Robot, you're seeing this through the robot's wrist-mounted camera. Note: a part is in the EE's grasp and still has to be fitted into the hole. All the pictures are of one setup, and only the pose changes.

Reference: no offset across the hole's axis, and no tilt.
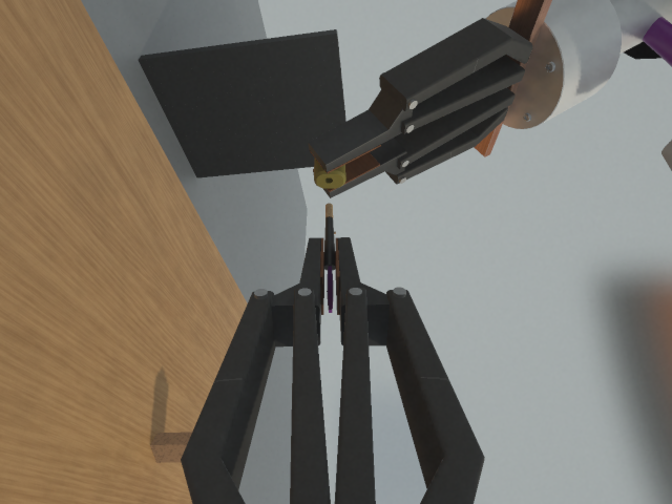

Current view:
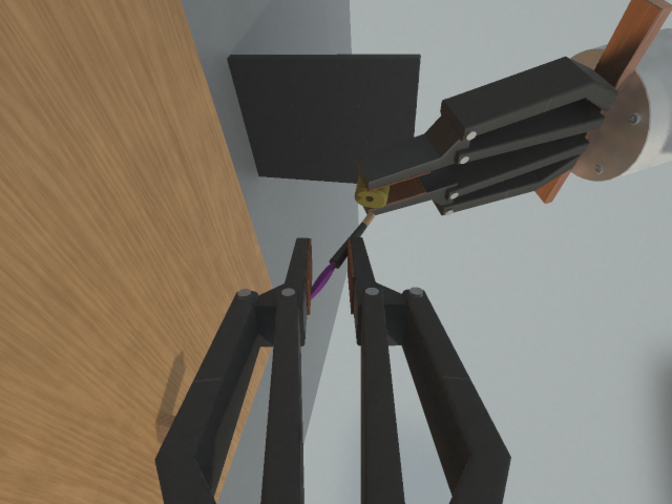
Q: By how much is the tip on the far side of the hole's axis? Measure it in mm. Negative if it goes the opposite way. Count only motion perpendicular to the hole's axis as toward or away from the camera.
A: 3
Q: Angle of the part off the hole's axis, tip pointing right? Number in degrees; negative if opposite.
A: 20
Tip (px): [371, 215]
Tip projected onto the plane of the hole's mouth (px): [374, 203]
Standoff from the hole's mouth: 7 mm

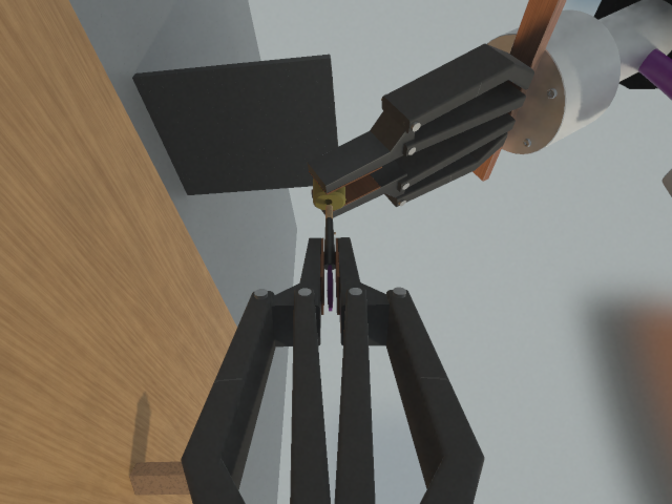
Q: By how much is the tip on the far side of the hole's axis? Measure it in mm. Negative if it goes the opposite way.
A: 1
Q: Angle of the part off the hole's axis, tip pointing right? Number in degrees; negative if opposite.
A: 0
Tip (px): [329, 206]
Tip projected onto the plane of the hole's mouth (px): [329, 203]
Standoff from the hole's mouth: 2 mm

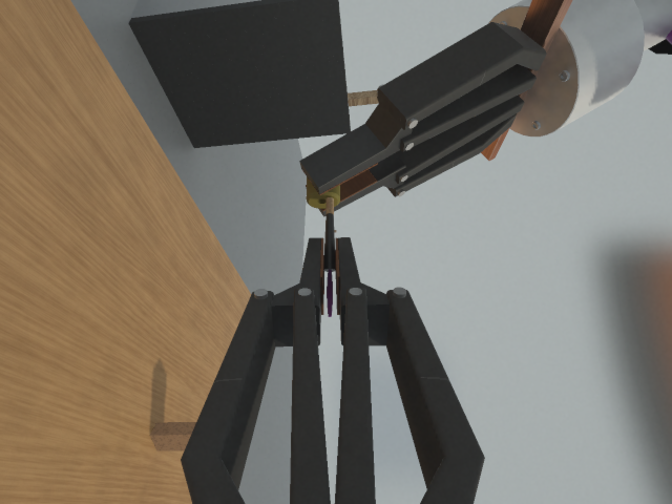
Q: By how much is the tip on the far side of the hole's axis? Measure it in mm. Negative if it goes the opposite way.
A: -3
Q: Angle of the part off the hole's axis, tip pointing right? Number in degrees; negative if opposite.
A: 0
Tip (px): [329, 198]
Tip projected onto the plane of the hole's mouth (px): [329, 198]
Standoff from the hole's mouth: 0 mm

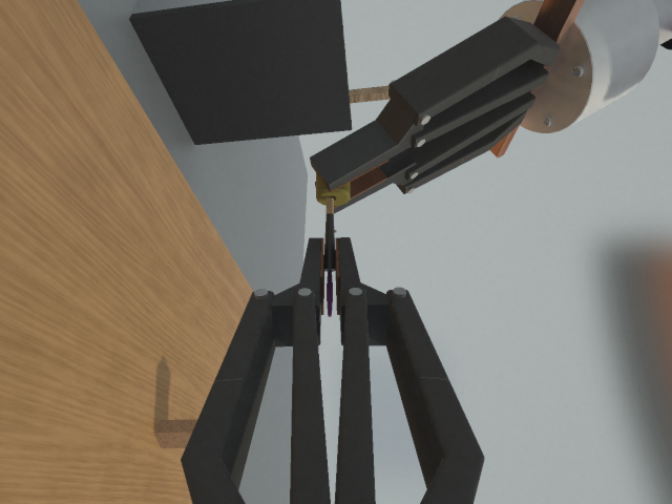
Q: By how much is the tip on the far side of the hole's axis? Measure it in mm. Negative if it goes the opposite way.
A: 0
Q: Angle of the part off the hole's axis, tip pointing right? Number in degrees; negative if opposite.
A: 0
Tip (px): [329, 199]
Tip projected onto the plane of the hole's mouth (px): [329, 198]
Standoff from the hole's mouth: 0 mm

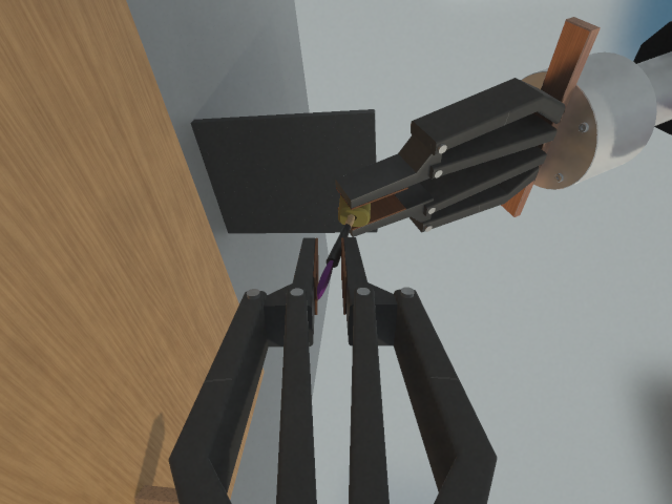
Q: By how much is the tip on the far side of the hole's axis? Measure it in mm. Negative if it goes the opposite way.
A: -1
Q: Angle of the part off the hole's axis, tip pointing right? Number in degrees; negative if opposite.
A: 11
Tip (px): [351, 217]
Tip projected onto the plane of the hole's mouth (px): [351, 216]
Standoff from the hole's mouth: 1 mm

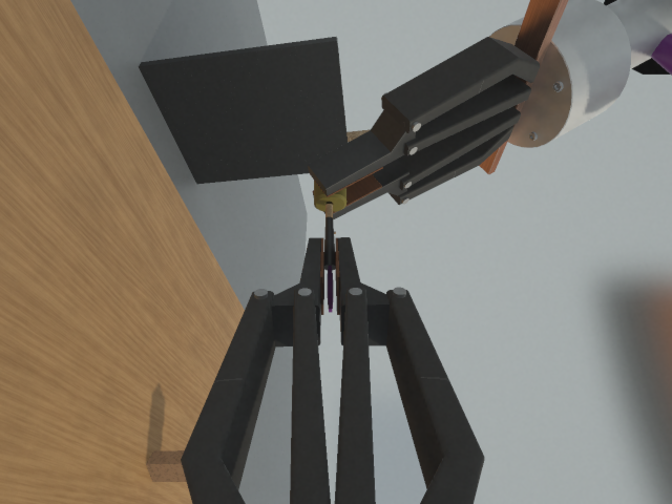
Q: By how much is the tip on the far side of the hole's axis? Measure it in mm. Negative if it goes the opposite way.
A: 0
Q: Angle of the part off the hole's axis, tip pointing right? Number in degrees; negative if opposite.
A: 0
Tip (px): [329, 205]
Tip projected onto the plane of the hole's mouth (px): [329, 203]
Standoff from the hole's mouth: 1 mm

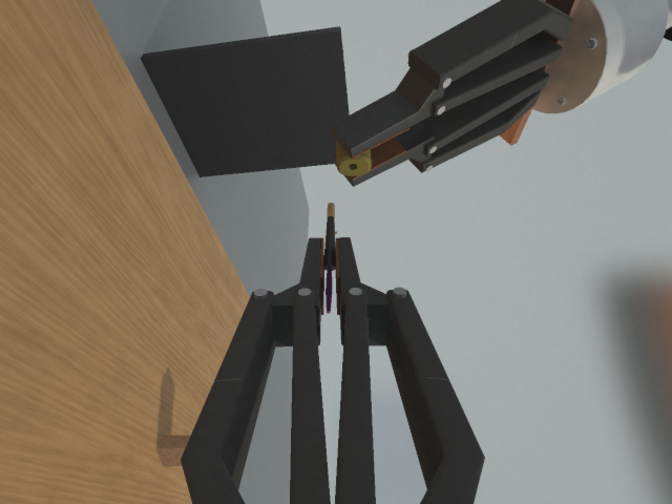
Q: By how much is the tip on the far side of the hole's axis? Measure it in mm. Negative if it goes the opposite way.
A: 13
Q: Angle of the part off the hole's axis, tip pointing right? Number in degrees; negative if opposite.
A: 2
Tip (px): [331, 204]
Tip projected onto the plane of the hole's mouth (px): [330, 186]
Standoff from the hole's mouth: 12 mm
